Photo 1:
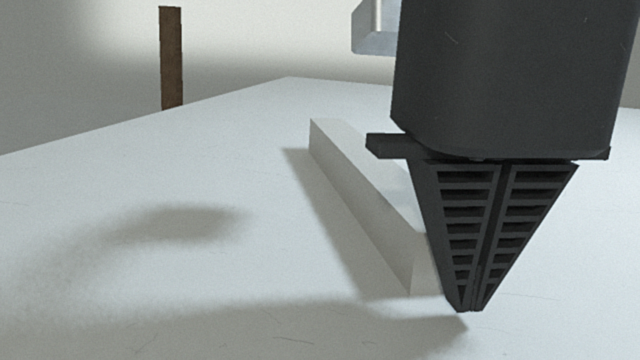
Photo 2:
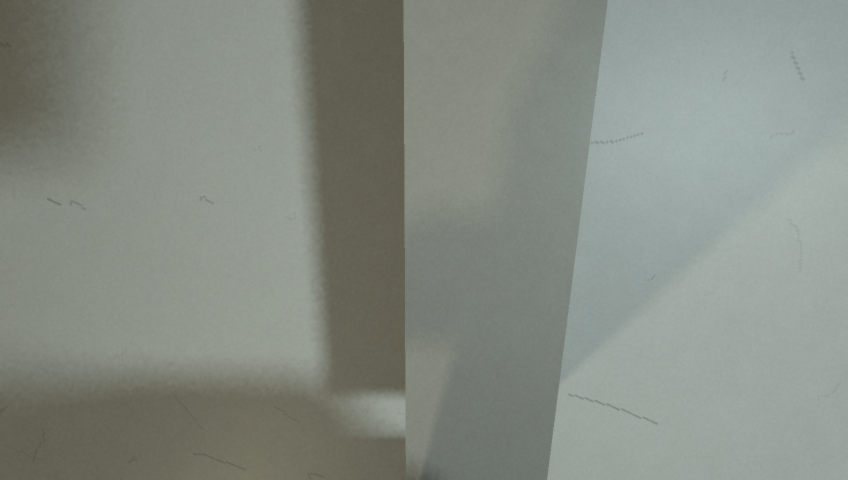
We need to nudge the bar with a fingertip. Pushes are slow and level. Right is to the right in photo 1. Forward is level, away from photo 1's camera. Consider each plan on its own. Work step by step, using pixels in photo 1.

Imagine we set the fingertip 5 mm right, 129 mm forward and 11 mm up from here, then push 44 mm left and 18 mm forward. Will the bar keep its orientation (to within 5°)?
Center of mass: [364, 177]
Path: [421, 182] to [349, 169]
Looking along the push, its line passes 1 mm right of the center of mass.
That leaves almost no lever to turn it.
Answer: Yes.

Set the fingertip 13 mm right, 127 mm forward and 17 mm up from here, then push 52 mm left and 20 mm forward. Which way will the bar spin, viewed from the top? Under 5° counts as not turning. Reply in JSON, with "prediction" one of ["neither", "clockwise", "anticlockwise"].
Center of mass: [364, 177]
Path: [435, 174] to [349, 161]
Looking along the push, its line passes 2 mm right of the center of mass.
That leaves almost no lever to turn it.
Answer: {"prediction": "neither"}

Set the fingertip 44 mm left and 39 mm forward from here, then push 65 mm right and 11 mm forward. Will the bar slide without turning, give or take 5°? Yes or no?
Center of mass: [364, 177]
Path: [347, 256] to [478, 254]
Looking along the push, its line passes 99 mm right of the center of mass.
Pushing on the right turns it counterclockwise.
Answer: No

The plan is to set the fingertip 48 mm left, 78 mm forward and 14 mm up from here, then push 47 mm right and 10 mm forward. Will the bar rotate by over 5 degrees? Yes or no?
Center of mass: [364, 177]
Path: [340, 200] to [424, 199]
Looking along the push, its line passes 59 mm right of the center of mass.
Pushing on the right turns it counterclockwise.
Answer: Yes

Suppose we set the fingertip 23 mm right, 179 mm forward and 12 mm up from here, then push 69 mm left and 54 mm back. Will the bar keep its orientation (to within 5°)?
Center of mass: [364, 177]
Path: [431, 161] to [338, 177]
Looking along the push, its line passes 2 mm left of the center of mass.
That leaves almost no lever to turn it.
Answer: Yes
